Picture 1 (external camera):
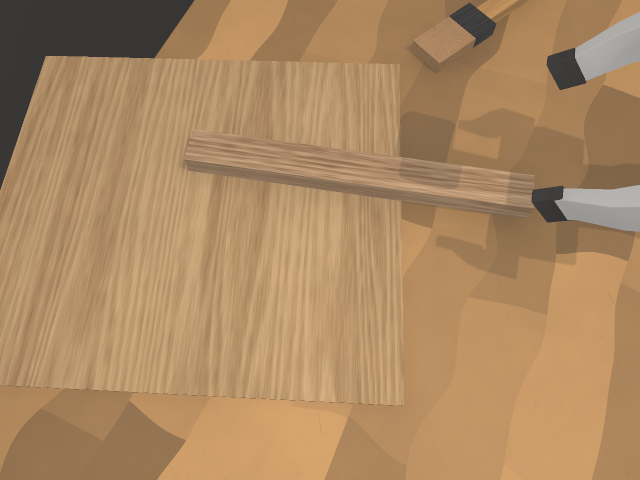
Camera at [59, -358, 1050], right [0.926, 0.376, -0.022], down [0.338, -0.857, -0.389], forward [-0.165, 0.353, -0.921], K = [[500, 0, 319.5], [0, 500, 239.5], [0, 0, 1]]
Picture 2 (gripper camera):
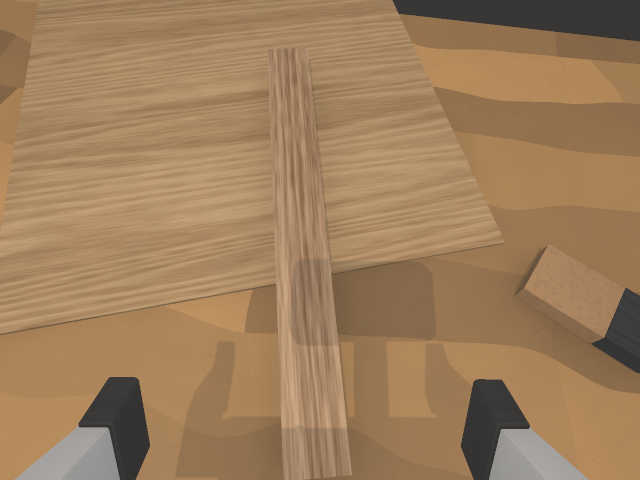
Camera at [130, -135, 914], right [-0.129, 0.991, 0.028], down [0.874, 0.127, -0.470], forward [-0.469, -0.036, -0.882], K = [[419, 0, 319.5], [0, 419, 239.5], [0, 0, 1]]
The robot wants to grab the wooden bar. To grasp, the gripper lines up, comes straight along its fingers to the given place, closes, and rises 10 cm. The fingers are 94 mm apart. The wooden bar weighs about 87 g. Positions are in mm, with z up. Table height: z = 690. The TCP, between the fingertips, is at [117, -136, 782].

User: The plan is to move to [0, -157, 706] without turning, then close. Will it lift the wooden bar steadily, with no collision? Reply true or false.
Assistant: true

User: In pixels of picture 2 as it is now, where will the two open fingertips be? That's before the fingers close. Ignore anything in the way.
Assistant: [219, 205] and [380, 208]

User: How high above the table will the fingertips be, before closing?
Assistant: 16 mm

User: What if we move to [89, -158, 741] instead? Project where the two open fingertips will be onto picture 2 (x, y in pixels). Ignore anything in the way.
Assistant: [149, 342] and [377, 344]

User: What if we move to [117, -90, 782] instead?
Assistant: [302, 435] and [624, 436]

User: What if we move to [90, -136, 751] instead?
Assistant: [195, 345] and [437, 347]
